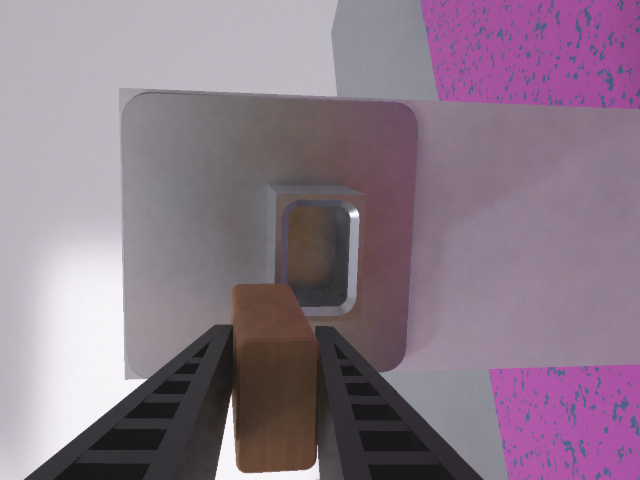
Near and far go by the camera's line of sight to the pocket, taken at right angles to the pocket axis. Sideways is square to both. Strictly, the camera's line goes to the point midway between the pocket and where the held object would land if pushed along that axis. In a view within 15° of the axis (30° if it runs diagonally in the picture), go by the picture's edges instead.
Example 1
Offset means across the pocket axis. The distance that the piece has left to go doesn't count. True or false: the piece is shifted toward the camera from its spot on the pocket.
False

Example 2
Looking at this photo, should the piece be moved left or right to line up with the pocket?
It should be moved right.

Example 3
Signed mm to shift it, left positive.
-21.4 mm
